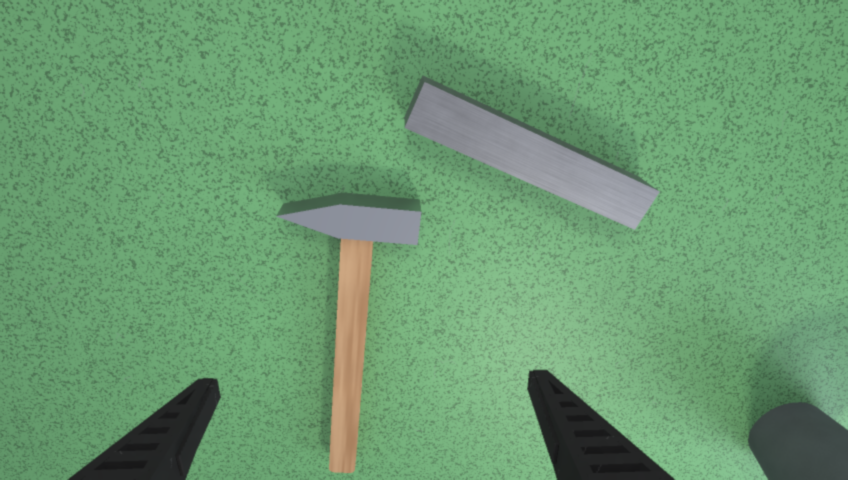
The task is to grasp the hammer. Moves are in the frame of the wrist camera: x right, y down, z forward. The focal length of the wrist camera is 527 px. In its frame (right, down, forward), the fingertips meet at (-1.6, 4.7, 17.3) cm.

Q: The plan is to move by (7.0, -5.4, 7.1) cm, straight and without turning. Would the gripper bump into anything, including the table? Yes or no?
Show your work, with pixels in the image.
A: Path of the gripper's tip: (375, 383) to (539, 224)
Height above the table: 16.0 cm to 7.6 cm
Nothing is in the way.
Answer: No
